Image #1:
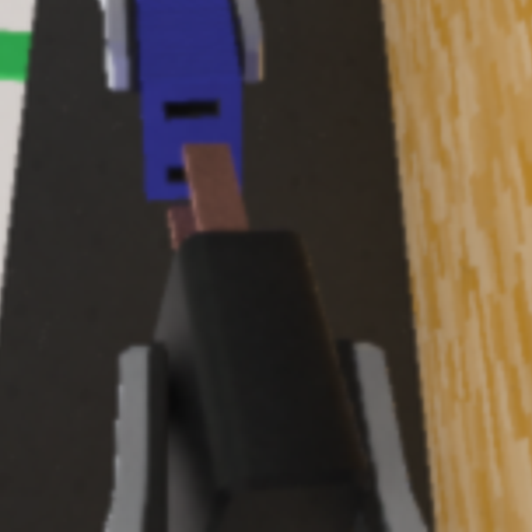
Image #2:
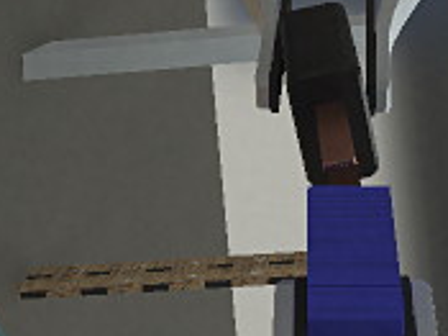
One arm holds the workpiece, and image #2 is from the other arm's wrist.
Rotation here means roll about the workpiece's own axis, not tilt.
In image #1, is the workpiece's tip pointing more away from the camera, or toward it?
away
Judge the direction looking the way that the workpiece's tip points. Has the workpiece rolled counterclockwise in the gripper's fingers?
no
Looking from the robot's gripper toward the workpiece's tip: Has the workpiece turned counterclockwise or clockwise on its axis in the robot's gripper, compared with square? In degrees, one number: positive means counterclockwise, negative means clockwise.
-11
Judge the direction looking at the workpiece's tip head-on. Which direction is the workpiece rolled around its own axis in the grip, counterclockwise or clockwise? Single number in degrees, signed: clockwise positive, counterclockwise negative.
-11
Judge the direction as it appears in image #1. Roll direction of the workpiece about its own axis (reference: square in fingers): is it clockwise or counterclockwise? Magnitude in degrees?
11° clockwise
